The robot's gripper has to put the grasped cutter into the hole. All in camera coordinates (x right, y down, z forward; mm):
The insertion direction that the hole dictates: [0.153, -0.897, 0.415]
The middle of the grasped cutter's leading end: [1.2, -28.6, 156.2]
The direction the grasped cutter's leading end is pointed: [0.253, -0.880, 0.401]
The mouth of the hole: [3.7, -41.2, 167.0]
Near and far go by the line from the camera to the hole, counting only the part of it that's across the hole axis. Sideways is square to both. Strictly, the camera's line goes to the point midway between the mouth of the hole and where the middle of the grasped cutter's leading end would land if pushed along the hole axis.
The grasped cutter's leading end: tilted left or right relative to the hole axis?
Right
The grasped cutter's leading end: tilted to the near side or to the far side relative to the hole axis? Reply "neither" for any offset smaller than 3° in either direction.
neither
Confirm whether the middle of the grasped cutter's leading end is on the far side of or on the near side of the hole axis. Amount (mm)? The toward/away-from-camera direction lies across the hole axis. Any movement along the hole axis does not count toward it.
5 mm to the near side
